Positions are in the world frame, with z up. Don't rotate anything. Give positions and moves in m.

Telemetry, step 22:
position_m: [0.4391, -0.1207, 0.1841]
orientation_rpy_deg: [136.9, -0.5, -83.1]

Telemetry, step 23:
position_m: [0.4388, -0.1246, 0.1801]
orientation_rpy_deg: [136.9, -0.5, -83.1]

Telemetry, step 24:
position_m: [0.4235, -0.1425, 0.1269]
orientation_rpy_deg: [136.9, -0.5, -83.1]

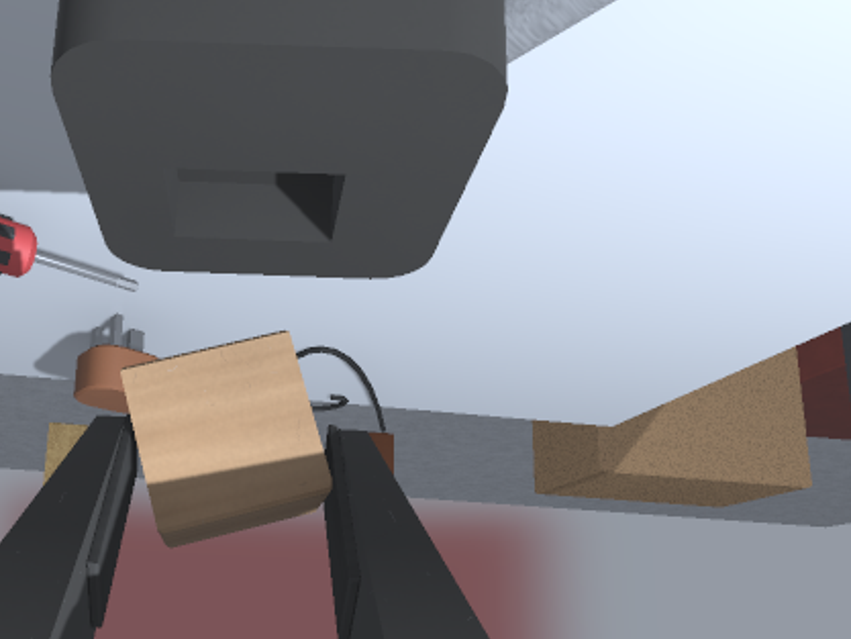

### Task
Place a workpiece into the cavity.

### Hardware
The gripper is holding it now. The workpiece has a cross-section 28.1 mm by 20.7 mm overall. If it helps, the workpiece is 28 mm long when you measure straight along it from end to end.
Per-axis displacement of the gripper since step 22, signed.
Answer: [-0.0156, -0.0218, -0.0572]
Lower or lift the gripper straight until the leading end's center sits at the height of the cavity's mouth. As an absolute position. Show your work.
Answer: Now at [0.4235, -0.1425, 0.1269]
Move by [0.0000, 0.0000, -0.0273]
x: 0.4235 + 0.0000 = 0.4235
y: -0.1425 + 0.0000 = -0.1425
z: 0.1269 - 0.0273 = 0.0996
Final answer: [0.4235, -0.1425, 0.0996]
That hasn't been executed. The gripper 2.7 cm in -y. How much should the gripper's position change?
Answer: [0.0000, -0.0270, 0.0000]
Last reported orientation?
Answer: [136.9, -0.5, -83.1]
